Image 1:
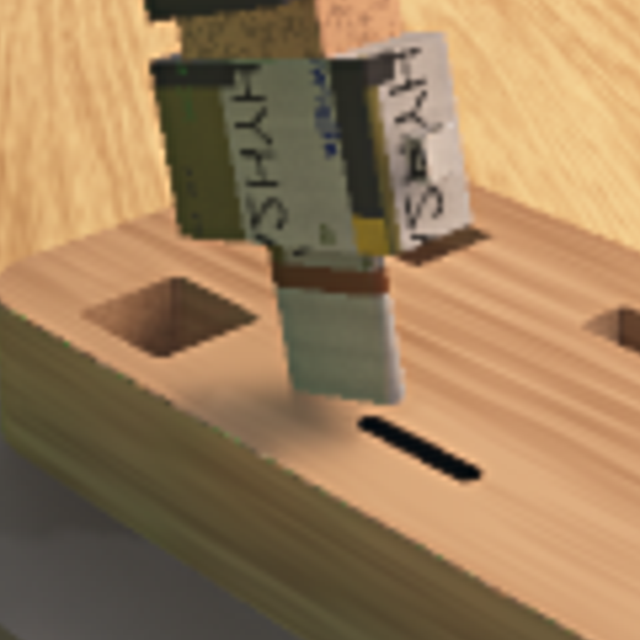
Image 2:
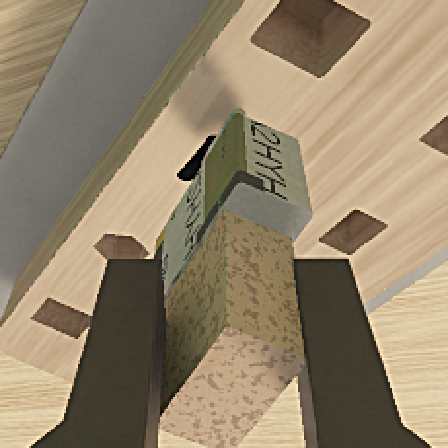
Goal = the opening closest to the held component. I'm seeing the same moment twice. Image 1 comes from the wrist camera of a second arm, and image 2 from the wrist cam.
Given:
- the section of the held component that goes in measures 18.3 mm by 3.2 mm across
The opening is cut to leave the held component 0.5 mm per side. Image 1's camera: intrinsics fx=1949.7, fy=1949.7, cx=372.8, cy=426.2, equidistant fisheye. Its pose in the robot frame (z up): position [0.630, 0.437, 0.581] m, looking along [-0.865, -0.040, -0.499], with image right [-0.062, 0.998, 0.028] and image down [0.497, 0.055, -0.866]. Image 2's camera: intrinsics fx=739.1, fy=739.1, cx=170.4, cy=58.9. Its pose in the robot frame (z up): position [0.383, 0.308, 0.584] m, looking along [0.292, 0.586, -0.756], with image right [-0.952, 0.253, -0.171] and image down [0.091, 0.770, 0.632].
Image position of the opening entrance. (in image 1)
(418, 447)
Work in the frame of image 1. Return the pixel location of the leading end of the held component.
(347, 394)
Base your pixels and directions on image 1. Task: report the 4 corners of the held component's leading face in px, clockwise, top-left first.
(290, 390), (307, 382), (407, 398), (390, 406)
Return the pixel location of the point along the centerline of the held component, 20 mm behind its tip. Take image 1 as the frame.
(322, 236)
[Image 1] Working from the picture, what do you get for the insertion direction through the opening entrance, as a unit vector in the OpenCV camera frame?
[-0.03, 0.87, 0.50]
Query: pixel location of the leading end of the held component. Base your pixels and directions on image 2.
(223, 137)
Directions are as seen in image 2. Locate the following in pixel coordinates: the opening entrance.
(200, 159)
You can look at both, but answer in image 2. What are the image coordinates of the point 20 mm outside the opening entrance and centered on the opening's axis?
(187, 225)
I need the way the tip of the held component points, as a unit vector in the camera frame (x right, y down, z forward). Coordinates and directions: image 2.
[0.05, -0.45, 0.89]
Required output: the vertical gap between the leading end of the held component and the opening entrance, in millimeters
2
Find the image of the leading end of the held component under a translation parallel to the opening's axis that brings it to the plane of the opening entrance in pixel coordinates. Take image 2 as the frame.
(224, 130)
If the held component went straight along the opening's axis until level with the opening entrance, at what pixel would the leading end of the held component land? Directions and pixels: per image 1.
(347, 410)
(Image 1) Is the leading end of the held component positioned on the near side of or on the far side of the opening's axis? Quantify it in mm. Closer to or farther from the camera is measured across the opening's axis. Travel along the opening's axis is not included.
8 mm to the far side
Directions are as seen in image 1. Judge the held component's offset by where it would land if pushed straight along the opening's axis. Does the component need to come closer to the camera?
Yes.
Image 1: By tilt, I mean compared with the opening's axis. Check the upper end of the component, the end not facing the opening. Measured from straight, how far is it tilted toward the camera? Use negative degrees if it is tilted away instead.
-10°
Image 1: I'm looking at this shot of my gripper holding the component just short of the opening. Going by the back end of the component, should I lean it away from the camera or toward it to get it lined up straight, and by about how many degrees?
Toward the camera, 10°
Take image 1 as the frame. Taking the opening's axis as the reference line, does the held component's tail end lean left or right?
left
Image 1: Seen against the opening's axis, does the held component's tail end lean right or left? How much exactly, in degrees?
10° left
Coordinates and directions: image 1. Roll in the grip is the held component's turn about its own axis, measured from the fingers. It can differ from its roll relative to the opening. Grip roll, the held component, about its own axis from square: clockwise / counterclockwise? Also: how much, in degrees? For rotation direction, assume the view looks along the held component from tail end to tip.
29° clockwise
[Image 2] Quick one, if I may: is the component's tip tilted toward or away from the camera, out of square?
Away
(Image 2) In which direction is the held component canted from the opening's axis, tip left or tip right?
left
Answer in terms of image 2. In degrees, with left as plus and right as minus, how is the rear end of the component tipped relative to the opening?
-5°
